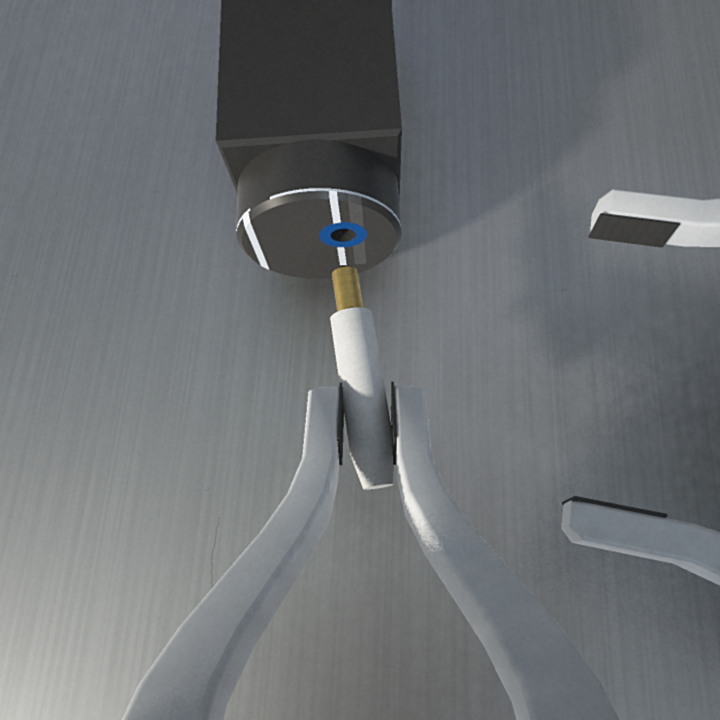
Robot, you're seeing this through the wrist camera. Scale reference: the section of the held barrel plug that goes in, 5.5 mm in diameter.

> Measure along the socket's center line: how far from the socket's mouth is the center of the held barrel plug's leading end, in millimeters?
10.4 mm
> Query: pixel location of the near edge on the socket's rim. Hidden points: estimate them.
[342, 228]
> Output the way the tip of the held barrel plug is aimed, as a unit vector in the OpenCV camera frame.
[-0.15, -0.94, 0.30]
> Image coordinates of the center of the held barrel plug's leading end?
[344, 269]
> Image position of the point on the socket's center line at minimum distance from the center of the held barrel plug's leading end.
[345, 276]
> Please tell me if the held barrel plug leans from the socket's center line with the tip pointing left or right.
left
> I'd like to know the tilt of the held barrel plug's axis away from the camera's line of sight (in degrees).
63.4°
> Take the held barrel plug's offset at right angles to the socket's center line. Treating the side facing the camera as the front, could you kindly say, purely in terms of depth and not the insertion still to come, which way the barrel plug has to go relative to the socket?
Toward the back
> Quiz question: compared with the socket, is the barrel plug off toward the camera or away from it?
Toward it
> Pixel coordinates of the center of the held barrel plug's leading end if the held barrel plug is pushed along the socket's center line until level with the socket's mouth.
[342, 226]
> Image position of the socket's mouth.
[343, 235]
